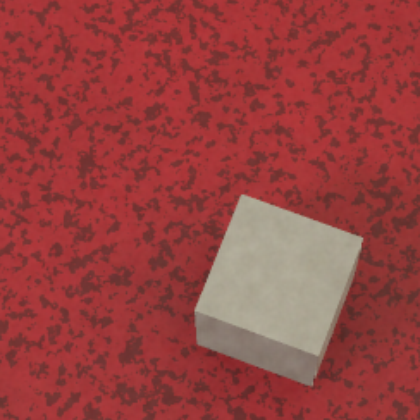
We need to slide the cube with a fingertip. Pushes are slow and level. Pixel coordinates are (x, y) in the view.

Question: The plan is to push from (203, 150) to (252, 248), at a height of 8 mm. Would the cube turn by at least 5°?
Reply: No
